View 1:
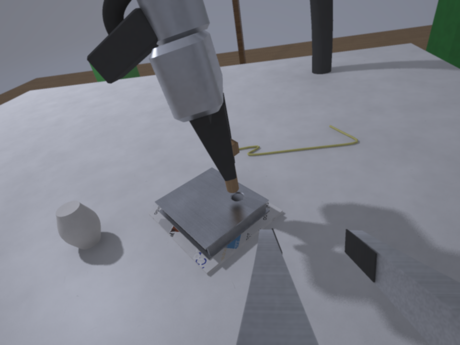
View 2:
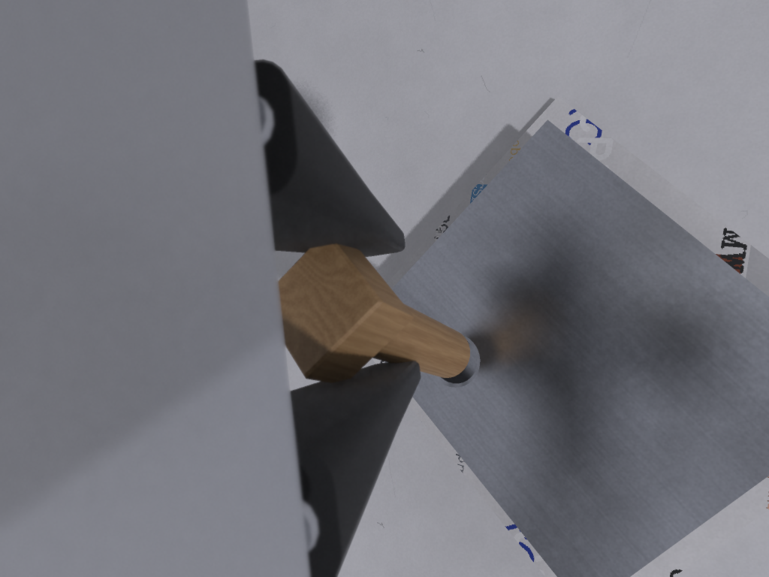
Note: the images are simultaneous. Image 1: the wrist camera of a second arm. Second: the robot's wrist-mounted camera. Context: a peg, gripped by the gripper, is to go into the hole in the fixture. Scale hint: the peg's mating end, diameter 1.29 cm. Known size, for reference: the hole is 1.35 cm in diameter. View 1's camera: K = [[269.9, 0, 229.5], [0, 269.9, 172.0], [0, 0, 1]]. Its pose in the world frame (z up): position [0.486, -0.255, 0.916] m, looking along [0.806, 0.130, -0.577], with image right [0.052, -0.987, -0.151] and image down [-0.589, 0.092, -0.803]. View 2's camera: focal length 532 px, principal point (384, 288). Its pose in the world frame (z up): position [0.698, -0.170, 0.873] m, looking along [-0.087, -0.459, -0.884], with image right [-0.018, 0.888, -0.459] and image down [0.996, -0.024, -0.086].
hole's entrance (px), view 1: (237, 196)
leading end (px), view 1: (232, 188)
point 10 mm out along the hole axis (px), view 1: (236, 189)
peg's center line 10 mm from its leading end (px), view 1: (231, 181)
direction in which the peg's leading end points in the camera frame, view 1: [0.14, 0.70, 0.70]
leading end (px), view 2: (446, 353)
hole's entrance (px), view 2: (454, 360)
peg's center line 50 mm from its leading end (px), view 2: (347, 314)
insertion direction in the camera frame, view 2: [0.46, 0.09, 0.88]
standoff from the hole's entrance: 0.0136 m
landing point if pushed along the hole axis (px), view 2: (463, 352)
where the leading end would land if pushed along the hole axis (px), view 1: (234, 198)

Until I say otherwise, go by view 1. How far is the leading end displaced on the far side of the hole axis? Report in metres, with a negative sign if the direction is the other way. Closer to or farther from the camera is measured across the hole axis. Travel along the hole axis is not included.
-0.0019

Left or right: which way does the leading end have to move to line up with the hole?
right

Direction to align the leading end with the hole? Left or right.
right

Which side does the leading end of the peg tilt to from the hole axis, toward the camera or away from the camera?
away

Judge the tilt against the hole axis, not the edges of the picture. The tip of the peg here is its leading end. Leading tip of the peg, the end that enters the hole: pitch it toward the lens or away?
Toward the lens
